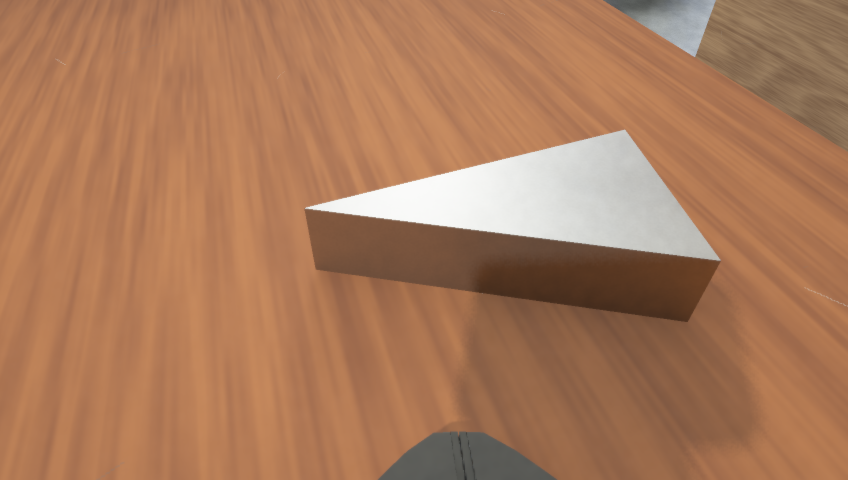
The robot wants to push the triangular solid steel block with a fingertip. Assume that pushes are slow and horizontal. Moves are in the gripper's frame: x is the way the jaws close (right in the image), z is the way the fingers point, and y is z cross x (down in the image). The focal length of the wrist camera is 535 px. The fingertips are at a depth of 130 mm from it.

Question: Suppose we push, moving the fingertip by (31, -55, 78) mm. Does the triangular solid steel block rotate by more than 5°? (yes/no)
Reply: yes

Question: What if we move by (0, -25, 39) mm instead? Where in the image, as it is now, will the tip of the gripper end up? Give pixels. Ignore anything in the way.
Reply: (449, 298)

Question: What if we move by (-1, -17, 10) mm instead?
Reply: (452, 357)
